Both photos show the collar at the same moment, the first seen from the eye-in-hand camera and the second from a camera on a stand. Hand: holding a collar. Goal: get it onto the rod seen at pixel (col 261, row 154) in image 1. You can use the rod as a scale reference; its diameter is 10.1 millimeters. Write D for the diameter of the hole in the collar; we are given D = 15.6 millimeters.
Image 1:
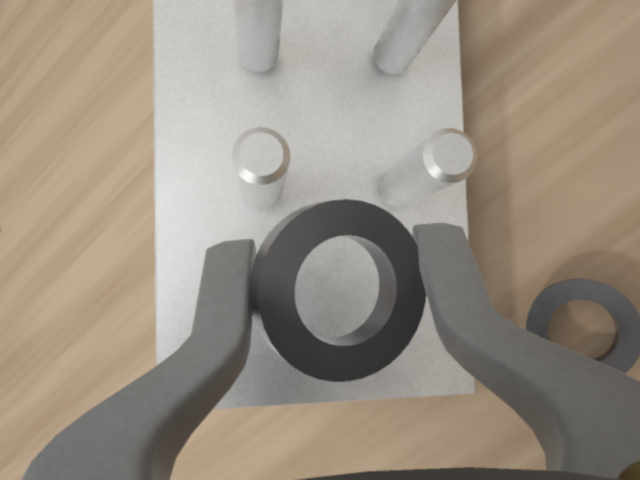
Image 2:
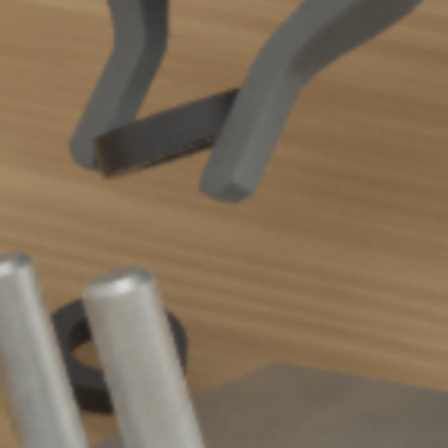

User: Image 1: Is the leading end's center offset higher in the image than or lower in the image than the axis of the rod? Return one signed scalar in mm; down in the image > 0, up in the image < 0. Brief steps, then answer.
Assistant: Leading end at (332, 286), rod at (261, 154)
Gap along the axis ≈ 9.5 mm
Pushed straight on, it lands at (325, 284)
Its miss has a component of 129.9 px down in the image
Scale that way ≈ 5.86 px/mm
Offset = 129.9 / 5.86 = 22.2 mm
Answer: 22.2
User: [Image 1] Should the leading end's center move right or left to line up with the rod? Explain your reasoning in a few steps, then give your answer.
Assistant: Leading end at (332, 286), rod at (261, 154)
Gap along the axis ≈ 9.5 mm
Pushed straight on, it lands at (325, 284)
Its miss has a component of 64.2 px right
Scale that way ≈ 5.88 px/mm
Offset = 64.2 / 5.88 = 10.9 mm
Answer: Left
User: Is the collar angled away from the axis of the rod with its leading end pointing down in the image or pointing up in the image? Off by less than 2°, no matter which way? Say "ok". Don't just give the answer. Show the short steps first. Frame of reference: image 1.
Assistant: Leading end at (332, 286)
10 mm back along its center line: (360, 294)
If it were straight, that would be at (343, 288)
The difference has a component of 5.6 px down in the image
At about 7.59 px/mm, that's 5.6 / 7.59 = 0.7 mm
Its rear end leans asin(0.7 / 10) = 4° that way, so its leading end points up in the image
Answer: Up
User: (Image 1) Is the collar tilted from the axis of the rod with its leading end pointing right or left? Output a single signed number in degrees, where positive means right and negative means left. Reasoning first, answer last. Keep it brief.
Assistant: Leading end at (332, 286)
10 mm back along its center line: (360, 294)
If it were straight, that would be at (343, 288)
The difference has a component of 17.4 px right
At about 7.45 px/mm, that's 17.4 / 7.45 = 2.3 mm
Its rear end leans asin(2.3 / 10) = 13° that way, so its leading end points left
Answer: -13
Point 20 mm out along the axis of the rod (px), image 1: (261, 119)
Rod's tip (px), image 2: (115, 275)
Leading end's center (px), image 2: (190, 151)
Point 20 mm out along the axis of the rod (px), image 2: (73, 132)
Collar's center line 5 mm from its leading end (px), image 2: (179, 117)
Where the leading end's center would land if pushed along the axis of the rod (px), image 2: (208, 214)
